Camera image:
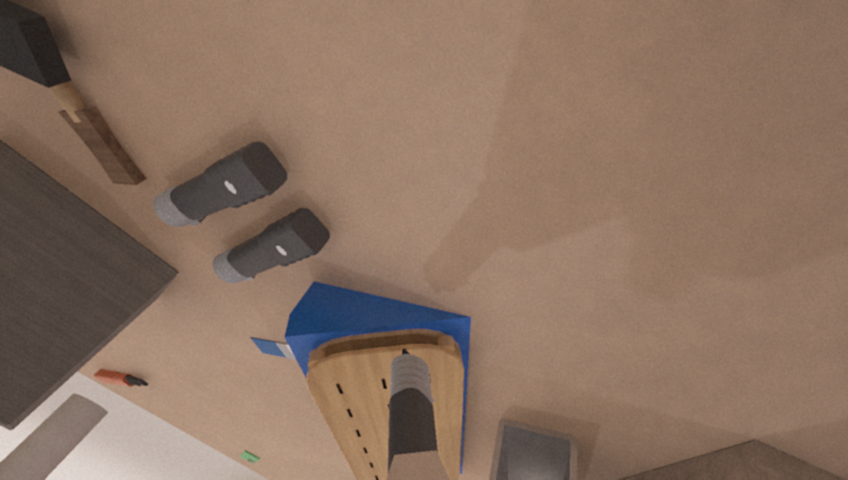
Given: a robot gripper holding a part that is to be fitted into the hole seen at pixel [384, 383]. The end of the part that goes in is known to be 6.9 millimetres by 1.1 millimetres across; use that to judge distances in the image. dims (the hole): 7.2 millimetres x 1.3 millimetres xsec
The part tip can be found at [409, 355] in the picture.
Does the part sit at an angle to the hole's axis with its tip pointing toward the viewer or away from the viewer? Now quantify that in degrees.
away, 15 degrees
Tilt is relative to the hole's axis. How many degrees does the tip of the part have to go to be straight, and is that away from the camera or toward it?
15°, toward the camera
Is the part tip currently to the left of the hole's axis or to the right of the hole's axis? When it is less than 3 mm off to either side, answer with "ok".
right
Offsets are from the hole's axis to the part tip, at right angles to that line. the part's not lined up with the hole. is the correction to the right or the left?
to the left
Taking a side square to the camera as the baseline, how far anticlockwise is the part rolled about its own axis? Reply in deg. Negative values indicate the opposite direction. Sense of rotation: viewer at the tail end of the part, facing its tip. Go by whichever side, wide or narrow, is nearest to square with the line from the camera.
32
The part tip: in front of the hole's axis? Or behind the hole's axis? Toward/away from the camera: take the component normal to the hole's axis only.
in front
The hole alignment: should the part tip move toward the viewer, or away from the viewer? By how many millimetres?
away, 23 mm
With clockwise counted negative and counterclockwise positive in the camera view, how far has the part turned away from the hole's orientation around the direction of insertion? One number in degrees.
+29°
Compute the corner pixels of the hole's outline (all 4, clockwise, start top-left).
[380, 378], [384, 378], [387, 388], [383, 389]
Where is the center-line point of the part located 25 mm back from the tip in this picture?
[412, 435]
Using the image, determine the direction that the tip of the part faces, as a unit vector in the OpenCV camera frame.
[-0.07, -0.43, 0.90]
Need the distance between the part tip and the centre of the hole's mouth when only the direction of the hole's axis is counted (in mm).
4 mm
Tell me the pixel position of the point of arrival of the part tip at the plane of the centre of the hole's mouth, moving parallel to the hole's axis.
[408, 343]
